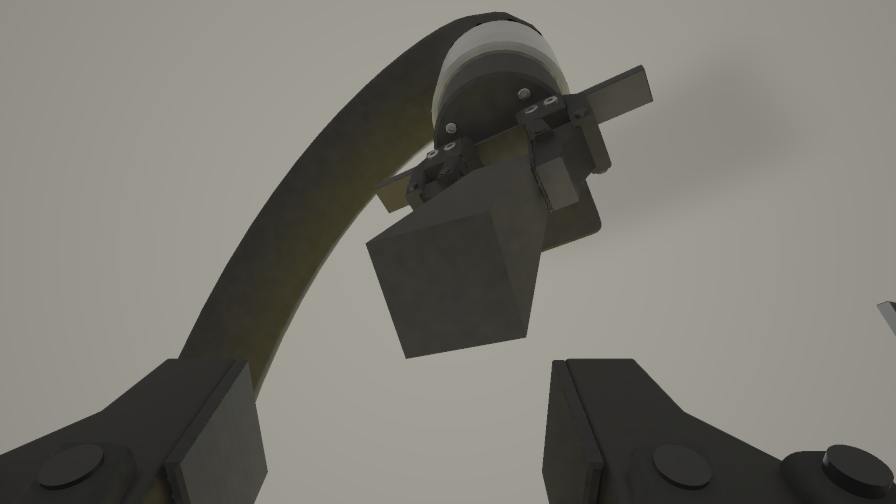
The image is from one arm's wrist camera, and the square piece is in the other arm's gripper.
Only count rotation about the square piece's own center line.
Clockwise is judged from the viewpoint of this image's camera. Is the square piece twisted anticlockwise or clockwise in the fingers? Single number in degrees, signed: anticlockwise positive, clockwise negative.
-7
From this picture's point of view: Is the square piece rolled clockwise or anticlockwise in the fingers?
Clockwise
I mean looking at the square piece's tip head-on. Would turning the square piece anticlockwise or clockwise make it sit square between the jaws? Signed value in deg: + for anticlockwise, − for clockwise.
7
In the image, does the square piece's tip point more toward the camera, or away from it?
Toward
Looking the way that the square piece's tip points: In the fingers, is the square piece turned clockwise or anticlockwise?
Anticlockwise
